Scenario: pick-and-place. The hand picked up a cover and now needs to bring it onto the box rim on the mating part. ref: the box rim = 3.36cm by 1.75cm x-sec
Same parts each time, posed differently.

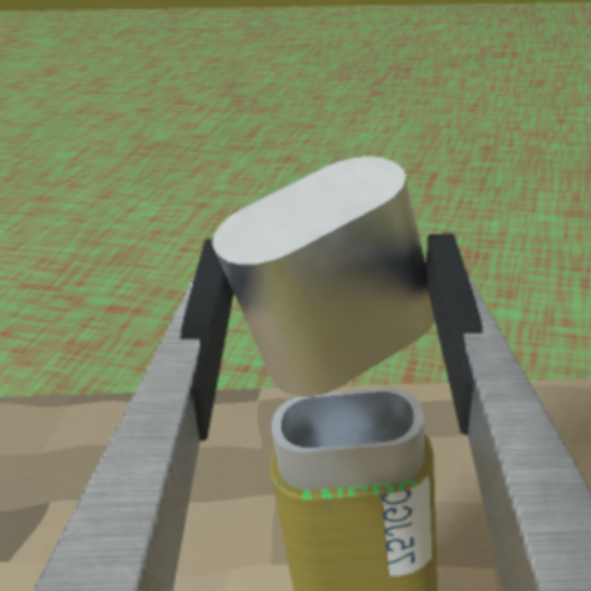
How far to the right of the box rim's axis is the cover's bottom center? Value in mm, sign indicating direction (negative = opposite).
3.1
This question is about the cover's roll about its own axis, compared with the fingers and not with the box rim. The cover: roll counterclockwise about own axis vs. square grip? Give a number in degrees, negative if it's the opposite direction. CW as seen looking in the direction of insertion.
28
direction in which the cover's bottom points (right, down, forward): [0.25, 0.81, 0.54]

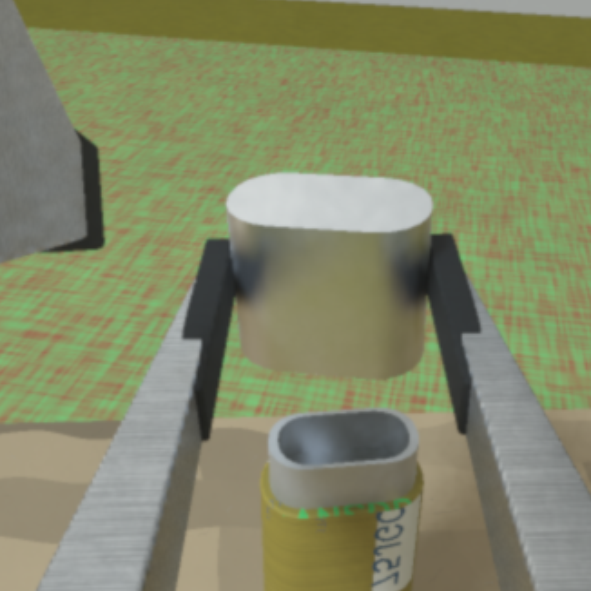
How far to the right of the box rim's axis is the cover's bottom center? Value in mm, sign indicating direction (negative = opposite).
-3.2
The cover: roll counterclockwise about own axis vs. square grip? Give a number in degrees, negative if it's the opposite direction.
-10
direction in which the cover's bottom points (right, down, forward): [0.01, 0.86, 0.50]

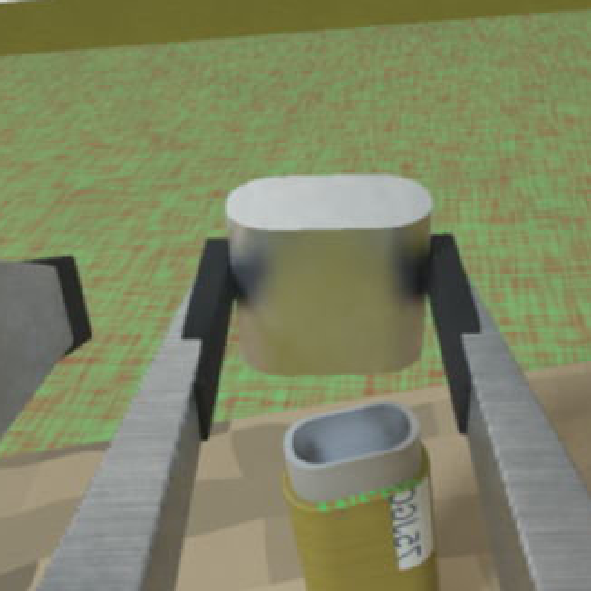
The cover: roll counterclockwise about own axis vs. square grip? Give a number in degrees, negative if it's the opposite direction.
0
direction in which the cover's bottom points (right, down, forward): [0.01, 0.86, 0.50]

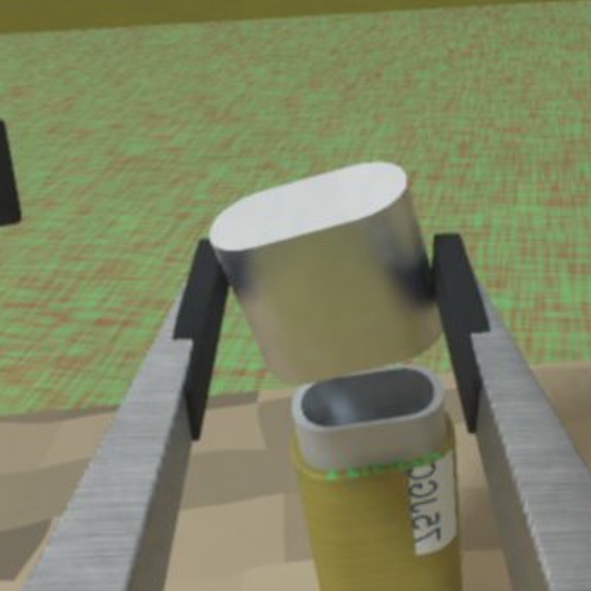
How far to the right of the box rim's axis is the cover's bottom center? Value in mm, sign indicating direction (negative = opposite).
-1.0
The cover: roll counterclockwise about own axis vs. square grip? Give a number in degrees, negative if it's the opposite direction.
0
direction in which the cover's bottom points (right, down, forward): [0.28, 0.82, 0.49]

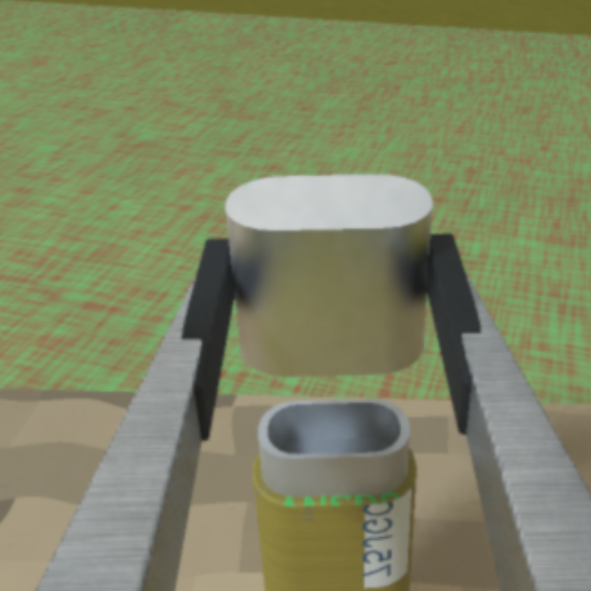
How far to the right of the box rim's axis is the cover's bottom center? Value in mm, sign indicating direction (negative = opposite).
0.0
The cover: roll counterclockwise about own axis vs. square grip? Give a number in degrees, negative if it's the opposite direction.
0
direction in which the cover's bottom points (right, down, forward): [0.01, 0.86, 0.50]

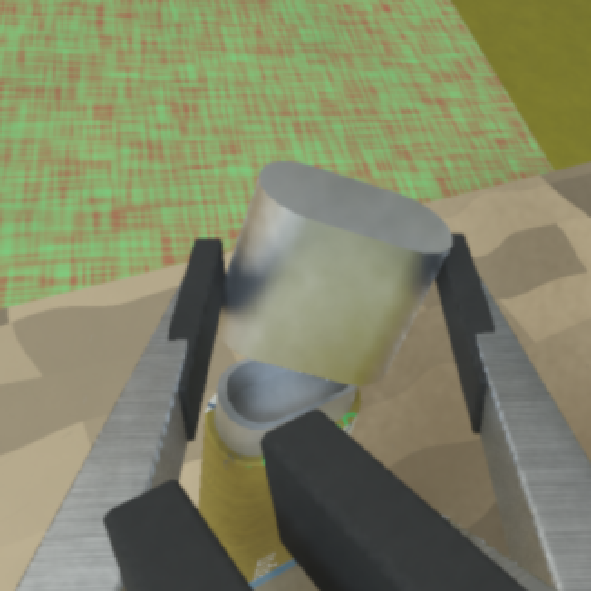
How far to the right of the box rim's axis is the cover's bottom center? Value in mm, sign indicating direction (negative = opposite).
0.3
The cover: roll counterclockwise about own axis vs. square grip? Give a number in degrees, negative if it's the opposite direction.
0
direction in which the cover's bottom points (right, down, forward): [-0.34, 0.81, 0.47]

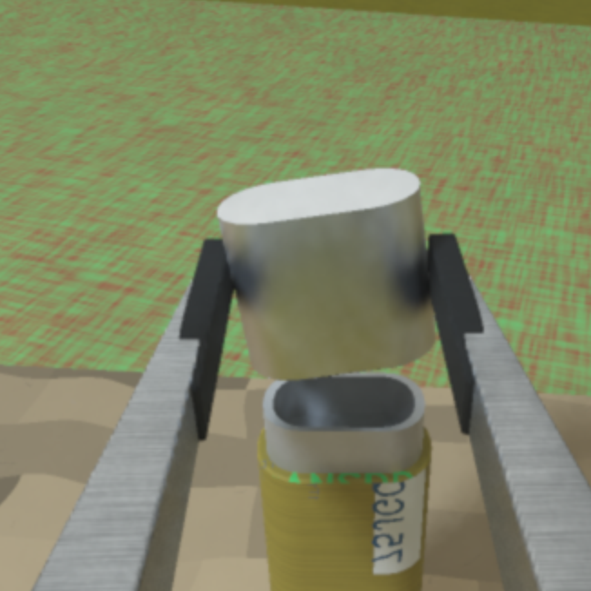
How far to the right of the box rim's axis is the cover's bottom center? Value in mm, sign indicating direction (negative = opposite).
-0.1
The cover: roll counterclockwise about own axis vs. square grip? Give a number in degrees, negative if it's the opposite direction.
0
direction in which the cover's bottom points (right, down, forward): [0.14, 0.91, 0.39]

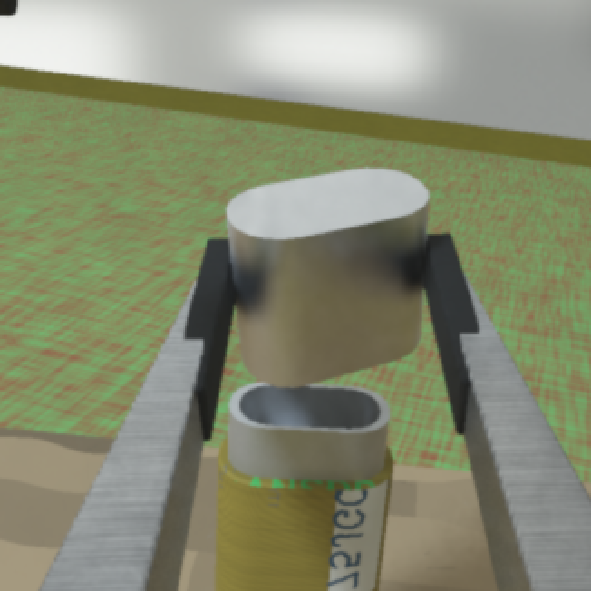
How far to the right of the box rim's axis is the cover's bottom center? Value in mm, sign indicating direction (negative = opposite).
3.5
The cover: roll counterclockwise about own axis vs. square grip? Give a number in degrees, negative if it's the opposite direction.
21
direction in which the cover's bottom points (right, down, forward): [0.01, 0.86, 0.50]
